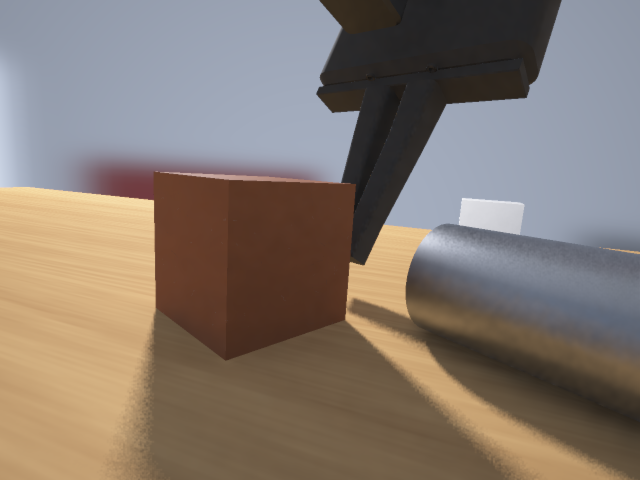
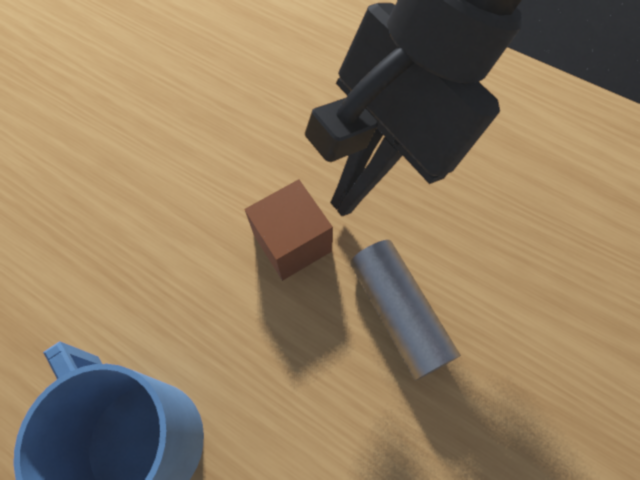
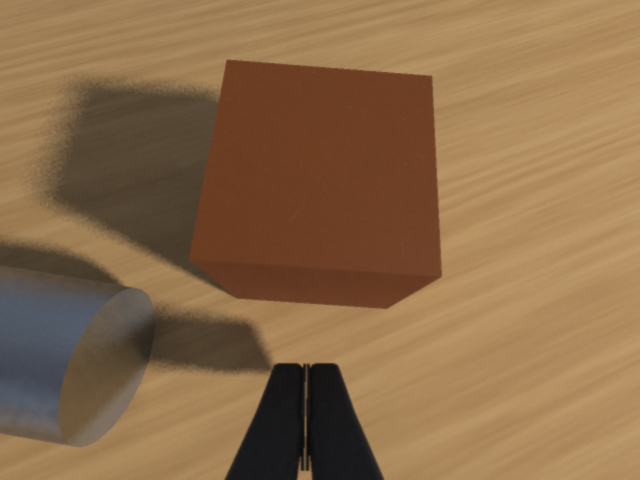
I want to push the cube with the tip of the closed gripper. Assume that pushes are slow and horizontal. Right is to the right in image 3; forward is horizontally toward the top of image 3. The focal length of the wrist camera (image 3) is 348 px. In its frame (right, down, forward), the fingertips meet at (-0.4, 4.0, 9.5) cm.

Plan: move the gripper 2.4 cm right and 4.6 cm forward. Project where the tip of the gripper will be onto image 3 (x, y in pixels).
(382, 230)

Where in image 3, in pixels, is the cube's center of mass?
(319, 204)

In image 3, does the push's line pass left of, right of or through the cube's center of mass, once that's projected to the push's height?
Right of it

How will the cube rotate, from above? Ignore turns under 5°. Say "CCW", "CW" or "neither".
CCW
